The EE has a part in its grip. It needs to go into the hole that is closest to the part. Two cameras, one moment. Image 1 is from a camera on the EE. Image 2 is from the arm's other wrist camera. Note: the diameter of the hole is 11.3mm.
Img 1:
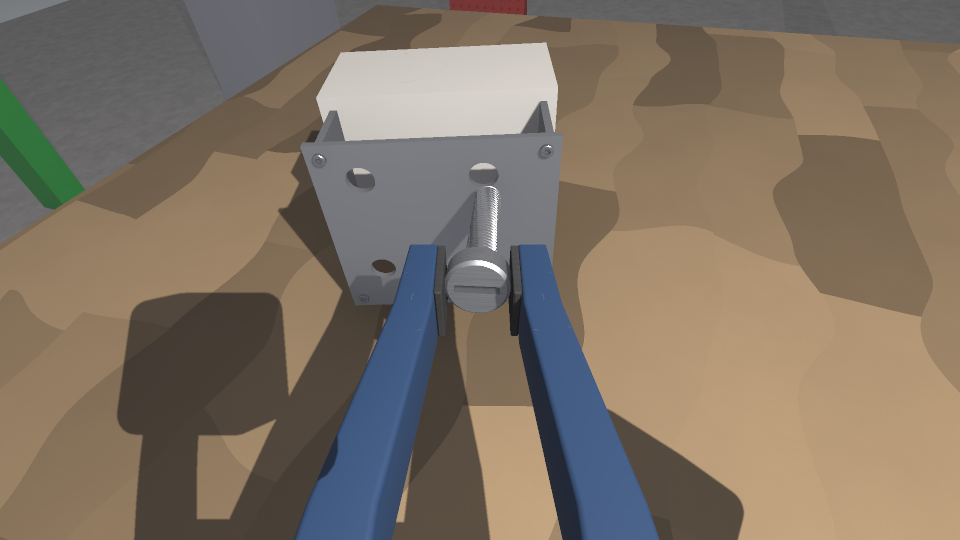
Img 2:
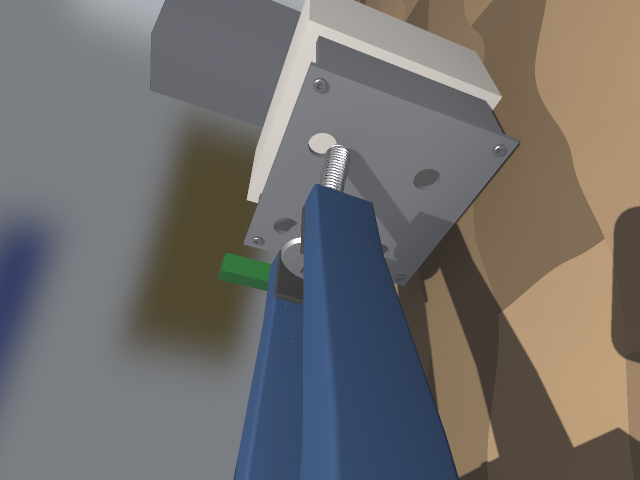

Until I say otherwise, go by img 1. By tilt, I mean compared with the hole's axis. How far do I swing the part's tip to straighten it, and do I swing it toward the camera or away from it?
9°, toward the camera

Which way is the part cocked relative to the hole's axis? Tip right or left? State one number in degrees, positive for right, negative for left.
4

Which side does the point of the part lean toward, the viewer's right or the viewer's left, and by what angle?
The viewer's right, 4°

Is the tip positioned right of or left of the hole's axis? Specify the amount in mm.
Right, 1.6 mm

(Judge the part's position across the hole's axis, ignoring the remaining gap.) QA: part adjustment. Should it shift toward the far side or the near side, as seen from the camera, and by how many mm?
Near side, 6.1 mm

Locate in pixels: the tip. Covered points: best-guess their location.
[487, 196]

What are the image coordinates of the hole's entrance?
[483, 175]

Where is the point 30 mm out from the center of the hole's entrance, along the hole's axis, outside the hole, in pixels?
[484, 226]

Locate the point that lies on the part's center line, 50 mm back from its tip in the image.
[478, 274]

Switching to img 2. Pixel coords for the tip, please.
[338, 154]

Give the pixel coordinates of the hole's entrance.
[322, 145]

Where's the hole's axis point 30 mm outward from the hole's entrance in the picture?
[322, 193]

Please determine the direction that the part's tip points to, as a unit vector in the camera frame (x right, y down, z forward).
[0.17, -0.69, 0.70]

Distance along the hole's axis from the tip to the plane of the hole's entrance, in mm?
5.0 mm

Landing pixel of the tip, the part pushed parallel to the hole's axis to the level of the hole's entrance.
[338, 147]

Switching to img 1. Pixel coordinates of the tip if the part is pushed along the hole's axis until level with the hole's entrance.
[487, 189]

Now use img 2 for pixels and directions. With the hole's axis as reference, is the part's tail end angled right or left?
Left

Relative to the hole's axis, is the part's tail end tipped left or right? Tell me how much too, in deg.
Left, 10°
